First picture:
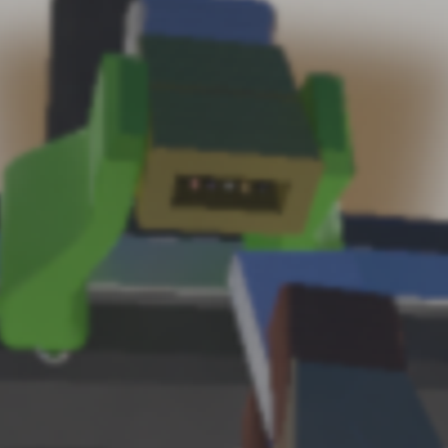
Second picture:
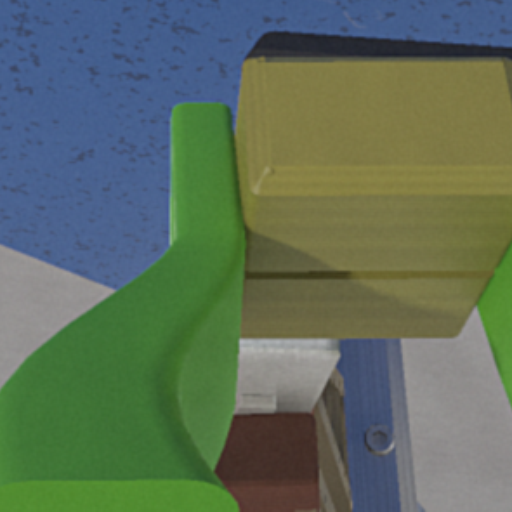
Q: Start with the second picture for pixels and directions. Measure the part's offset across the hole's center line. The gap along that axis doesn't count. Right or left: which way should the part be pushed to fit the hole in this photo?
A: It should be pushed to the right.
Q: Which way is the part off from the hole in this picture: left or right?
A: left
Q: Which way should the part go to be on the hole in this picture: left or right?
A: right
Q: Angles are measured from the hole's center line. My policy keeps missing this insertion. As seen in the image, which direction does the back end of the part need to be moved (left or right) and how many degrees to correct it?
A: Right, 2.9 degrees
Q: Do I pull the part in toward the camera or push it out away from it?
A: Push it out away from the camera, 1.6 mm.
